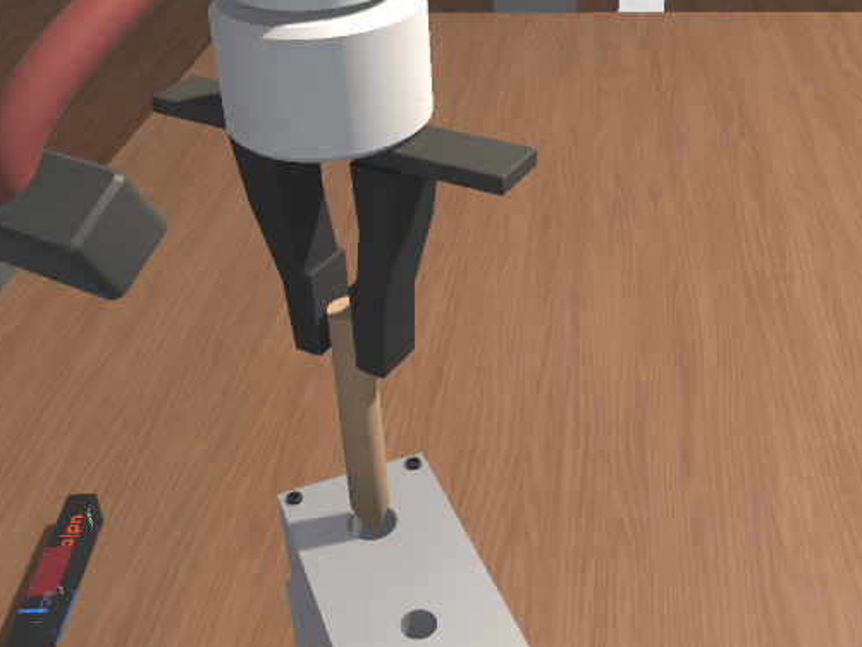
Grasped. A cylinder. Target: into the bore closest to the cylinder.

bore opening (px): (371, 521)
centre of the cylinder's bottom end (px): (371, 519)
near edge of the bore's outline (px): (373, 538)
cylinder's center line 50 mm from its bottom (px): (360, 416)
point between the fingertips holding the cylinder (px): (354, 348)
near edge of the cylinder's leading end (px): (372, 527)
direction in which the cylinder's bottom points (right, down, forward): [0.05, 0.86, 0.51]
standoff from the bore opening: 0.11 cm
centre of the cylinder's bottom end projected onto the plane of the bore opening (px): (372, 521)
